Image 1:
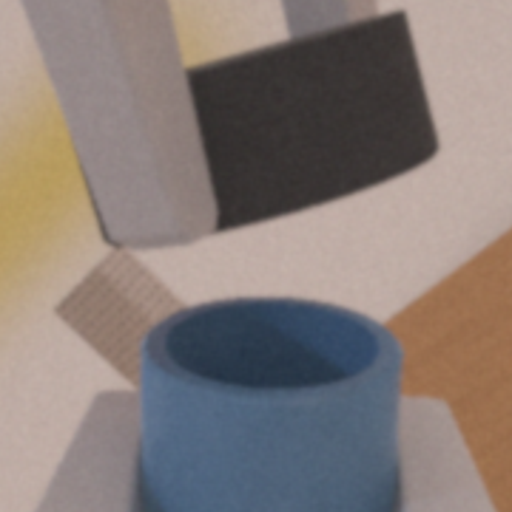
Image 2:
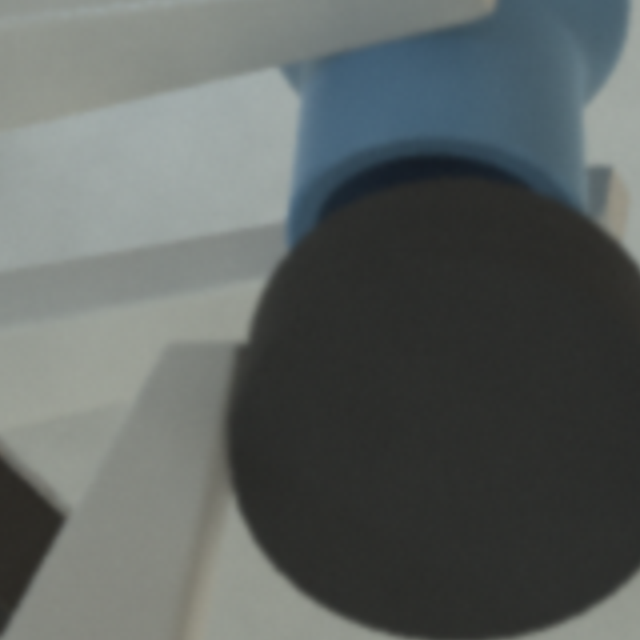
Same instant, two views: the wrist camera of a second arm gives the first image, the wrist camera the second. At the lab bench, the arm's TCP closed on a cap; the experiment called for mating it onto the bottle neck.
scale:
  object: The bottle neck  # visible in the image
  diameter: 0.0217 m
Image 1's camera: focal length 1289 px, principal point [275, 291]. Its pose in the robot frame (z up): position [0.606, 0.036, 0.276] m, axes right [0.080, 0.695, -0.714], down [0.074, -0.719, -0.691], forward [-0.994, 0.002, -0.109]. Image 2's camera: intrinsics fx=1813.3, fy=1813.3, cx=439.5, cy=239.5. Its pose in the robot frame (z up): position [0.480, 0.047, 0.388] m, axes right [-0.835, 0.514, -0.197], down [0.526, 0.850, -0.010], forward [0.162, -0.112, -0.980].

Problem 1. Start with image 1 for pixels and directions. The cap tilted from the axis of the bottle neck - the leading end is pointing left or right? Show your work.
Leading end at [271, 194]
10 mm back along its center line: [237, 73]
If it were straight, that would be at [274, 71]
The difference has a component of 37.5 px left
At about 12.79 px/mm, that's 37.5 / 12.79 = 2.9 mm
Its rear end leans asin(2.9 / 10) = 17° that way, so its leading end points right
So: Right

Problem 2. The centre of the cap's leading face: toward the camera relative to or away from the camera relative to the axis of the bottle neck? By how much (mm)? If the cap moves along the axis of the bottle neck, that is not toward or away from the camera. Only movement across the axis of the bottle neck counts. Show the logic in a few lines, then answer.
Image 1: leading end at [271, 194], bottle neck at [272, 342]
Image 2: leading end at [458, 366], bottle neck at [436, 243]
Let g be the gap along the axis, d the offset away from image 1's camera, and s the offset to the right in image 1
s ≈ -0.3 mm
In image 1 it looks 12.0 mm out along the axis: 0.92 g + 0.4 d = 12.0
In image 2 it looks 1.7 mm across the axis (right is positive): 0.89 d + 0.45 s = 1.7
Solving: g = 12.1 mm, d = 2.1 mm
So: Away, 2.1 mm

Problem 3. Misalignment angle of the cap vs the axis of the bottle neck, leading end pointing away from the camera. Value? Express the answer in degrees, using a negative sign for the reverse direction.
-9
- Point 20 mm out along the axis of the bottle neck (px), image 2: [428, 473]
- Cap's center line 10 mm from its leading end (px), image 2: [458, 452]
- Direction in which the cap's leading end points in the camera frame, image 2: [0.01, -0.46, 0.89]
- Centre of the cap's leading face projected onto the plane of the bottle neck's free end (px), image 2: [461, 232]
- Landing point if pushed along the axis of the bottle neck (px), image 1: [268, 332]

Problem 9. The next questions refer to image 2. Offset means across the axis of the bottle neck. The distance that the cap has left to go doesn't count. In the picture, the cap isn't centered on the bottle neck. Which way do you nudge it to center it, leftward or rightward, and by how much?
Leftward, 1.7 mm
